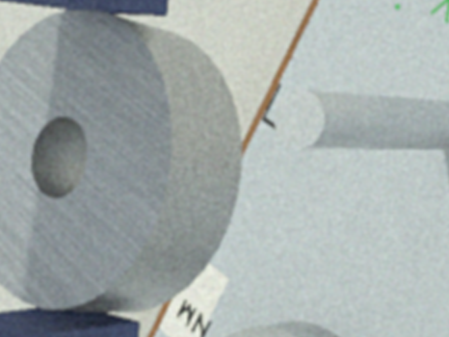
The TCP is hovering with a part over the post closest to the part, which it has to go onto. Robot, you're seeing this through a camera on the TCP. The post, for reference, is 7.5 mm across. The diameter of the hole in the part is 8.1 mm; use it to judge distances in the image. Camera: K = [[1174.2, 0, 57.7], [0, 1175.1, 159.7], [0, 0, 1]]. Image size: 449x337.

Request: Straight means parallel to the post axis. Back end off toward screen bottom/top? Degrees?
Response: Toward screen top, 7°

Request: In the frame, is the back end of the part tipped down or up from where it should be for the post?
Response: up

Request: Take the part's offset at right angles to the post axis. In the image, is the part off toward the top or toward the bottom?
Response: Bottom

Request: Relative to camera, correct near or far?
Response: Far

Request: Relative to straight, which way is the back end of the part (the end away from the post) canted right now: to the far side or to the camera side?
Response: Far side
